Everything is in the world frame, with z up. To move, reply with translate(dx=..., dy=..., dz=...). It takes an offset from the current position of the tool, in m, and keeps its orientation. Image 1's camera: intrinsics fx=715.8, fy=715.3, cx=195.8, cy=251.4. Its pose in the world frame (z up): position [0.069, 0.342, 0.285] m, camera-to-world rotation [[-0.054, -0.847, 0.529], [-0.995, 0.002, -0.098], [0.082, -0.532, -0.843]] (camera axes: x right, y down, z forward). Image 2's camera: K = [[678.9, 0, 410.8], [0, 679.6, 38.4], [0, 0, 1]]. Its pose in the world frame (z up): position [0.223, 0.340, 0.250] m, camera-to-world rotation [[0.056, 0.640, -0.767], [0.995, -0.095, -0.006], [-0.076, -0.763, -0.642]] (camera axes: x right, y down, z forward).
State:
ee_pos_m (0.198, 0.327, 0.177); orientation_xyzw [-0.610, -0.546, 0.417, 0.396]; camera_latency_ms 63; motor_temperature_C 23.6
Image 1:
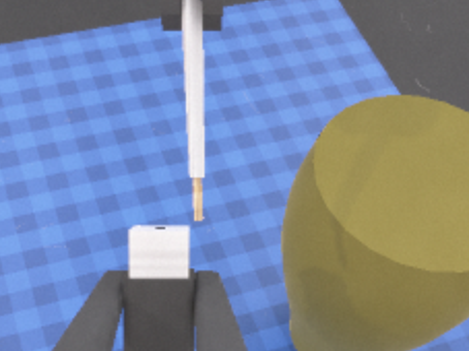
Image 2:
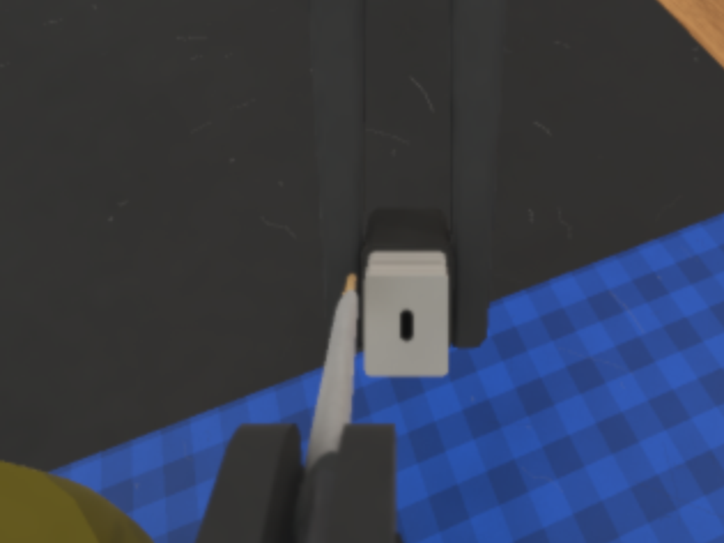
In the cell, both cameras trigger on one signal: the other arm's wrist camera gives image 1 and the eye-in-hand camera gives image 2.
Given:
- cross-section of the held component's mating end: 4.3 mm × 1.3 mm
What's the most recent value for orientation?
[-0.610, -0.546, 0.417, 0.396]
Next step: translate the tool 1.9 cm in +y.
translate(dx=0.000, dy=0.019, dz=0.000)
